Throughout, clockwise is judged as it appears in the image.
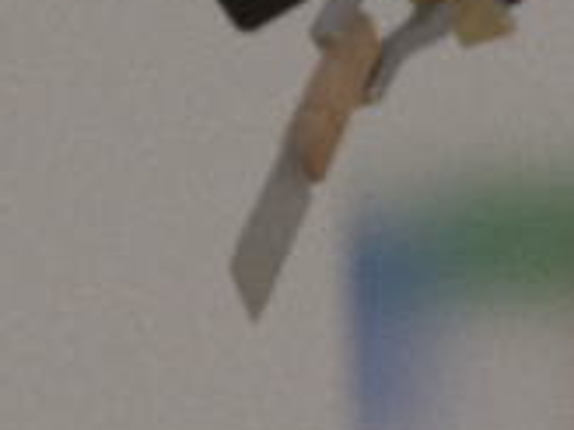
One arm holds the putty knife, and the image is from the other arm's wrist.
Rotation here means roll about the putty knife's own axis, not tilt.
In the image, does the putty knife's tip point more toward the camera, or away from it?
Toward

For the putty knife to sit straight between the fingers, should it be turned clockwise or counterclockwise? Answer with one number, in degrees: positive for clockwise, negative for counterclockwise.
-16
